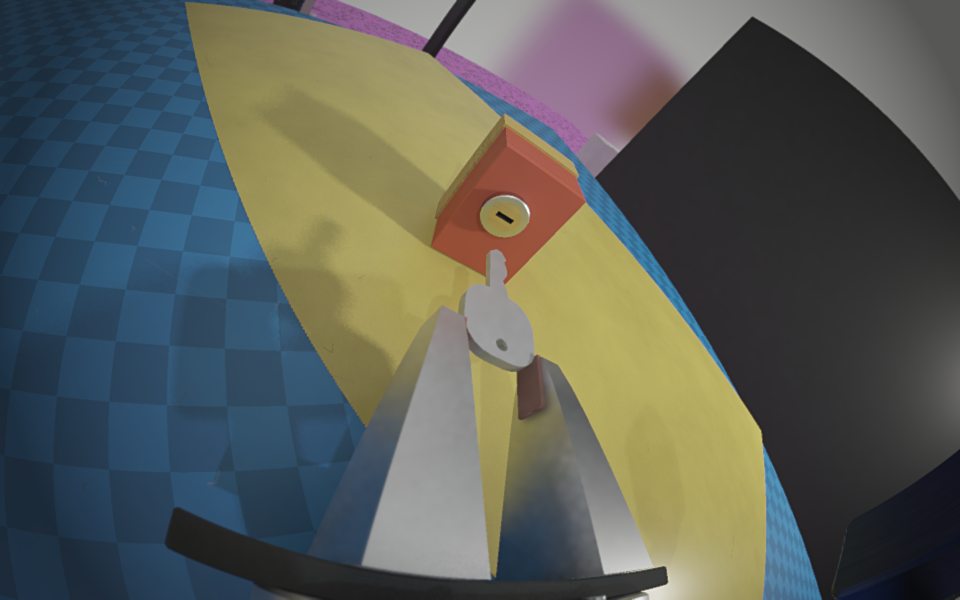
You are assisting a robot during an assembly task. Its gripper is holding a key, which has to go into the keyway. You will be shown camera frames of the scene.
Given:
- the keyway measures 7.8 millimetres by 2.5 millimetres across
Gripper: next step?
Twist the key 3.3° counterclockwise, as seen from its rear end. Shift the key 3.1 mm right. Then push it straight in.
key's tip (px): [497, 253]
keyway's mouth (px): [504, 217]
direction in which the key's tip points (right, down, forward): [0.00, -0.68, 0.73]
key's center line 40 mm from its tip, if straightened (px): [497, 343]
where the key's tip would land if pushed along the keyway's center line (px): [497, 217]
